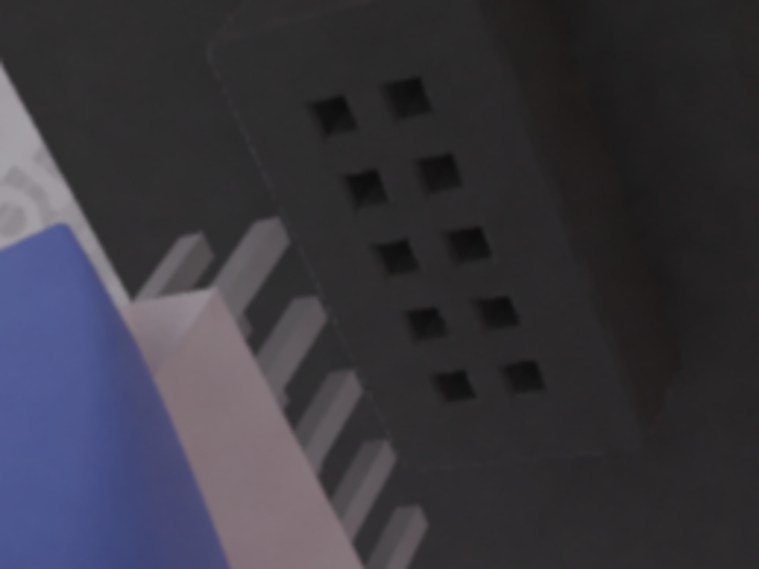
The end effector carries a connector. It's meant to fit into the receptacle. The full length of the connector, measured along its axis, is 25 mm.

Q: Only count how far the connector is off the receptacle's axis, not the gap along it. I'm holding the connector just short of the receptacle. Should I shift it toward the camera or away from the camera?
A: I should shift it toward the camera.
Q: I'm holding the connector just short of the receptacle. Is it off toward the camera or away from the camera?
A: It's off away from the camera.
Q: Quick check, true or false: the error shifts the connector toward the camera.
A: False
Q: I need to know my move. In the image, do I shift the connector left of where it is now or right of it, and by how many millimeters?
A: Right of it, 2.2 mm
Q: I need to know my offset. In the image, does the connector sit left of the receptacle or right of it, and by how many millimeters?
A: Left of it, 2.2 mm
